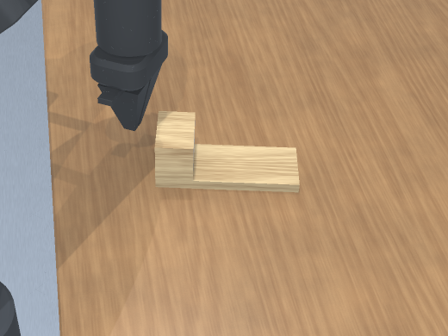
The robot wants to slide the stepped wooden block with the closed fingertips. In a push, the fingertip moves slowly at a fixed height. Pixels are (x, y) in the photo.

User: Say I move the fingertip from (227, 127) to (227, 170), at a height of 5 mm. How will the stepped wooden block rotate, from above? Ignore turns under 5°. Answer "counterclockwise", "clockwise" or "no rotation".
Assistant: clockwise
